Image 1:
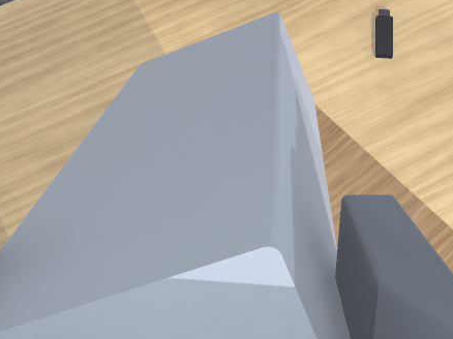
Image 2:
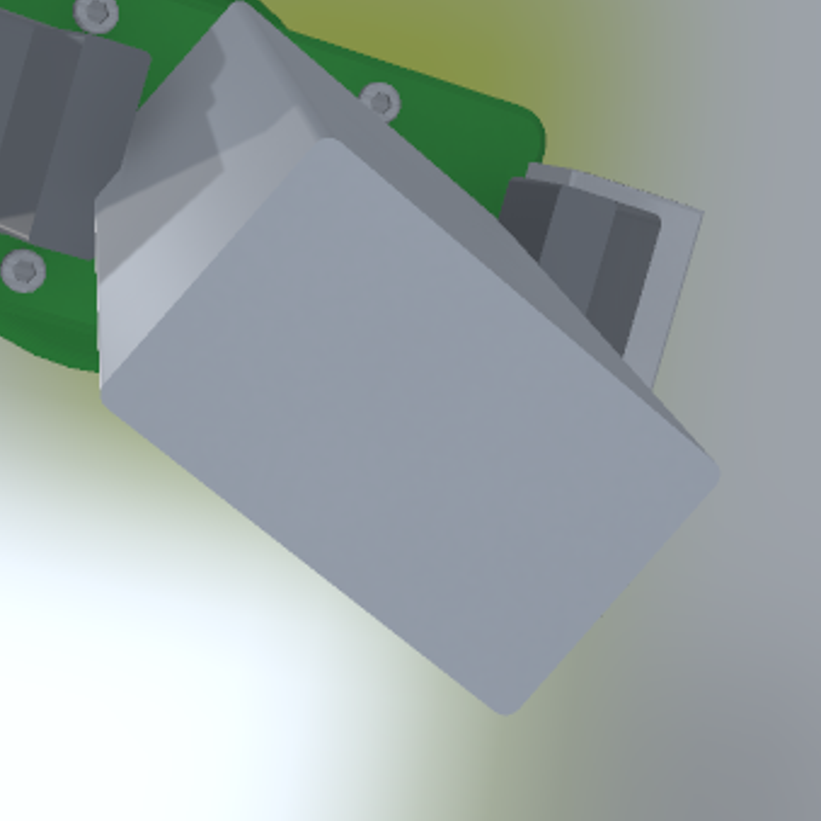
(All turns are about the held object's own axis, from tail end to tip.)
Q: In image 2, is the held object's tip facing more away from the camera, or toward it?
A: Toward
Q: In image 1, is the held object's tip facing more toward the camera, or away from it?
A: Away
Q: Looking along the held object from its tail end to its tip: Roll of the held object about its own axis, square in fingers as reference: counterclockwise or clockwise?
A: Counterclockwise
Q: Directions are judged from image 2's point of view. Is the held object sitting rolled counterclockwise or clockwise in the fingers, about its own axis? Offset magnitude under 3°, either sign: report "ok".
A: Clockwise
